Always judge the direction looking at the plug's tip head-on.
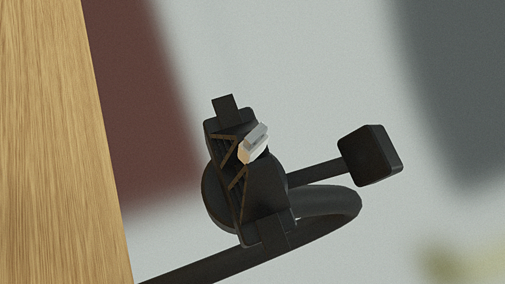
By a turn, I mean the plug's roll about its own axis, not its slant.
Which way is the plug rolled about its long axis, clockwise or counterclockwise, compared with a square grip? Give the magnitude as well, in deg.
26° counterclockwise
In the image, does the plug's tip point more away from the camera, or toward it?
toward
